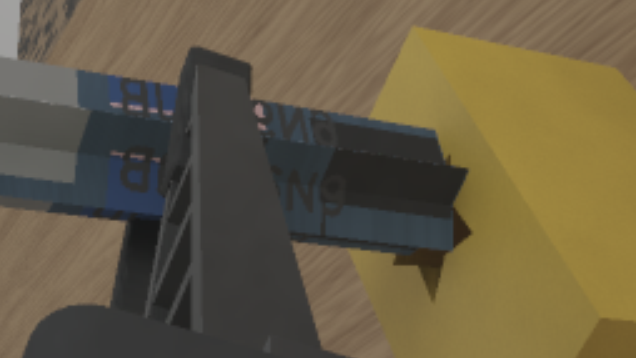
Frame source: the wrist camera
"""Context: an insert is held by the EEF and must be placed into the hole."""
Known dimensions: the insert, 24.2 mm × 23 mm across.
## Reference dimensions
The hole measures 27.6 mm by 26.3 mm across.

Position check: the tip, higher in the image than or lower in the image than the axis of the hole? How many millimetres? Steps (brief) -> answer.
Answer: Tip at [433, 197], hole at [429, 225]
Gap along the axis ≈ 0.4 mm
Pushed straight in, it lands at [435, 197]
Its miss has a component of 28.7 px up in the image
Scale that way ≈ 5.47 px/mm
Offset = 28.7 / 5.47 = 5.2 mm
=> 5.2 mm higher
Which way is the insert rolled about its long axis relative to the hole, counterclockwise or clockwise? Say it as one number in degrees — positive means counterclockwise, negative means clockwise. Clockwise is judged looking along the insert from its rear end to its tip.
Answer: 27
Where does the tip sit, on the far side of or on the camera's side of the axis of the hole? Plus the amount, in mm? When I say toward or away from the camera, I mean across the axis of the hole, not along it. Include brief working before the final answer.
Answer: Tip at [433, 197], hole at [429, 225]
Gap along the axis ≈ 0.4 mm
Pushed straight in, it lands at [435, 197]
Its miss has a component of 2.3 px towards the camera
Scale that way ≈ 2.86 px/mm
Offset = 2.3 / 2.86 = 0.8 mm
=> 0.8 mm to the camera's side
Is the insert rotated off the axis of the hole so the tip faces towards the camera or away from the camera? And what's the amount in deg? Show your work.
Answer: If it were straight, the insert would be seen about 58° from end-on
It's seen about 58° from end-on
Its rear end leans 58 - 58 = 0°
=> 0°
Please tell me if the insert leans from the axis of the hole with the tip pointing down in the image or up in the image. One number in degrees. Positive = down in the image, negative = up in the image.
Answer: 0
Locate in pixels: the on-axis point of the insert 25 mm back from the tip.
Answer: [312, 180]
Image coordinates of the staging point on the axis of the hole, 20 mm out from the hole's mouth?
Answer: [334, 213]
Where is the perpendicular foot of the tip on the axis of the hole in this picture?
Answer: [427, 225]
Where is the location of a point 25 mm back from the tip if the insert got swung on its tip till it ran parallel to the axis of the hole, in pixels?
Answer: [312, 180]
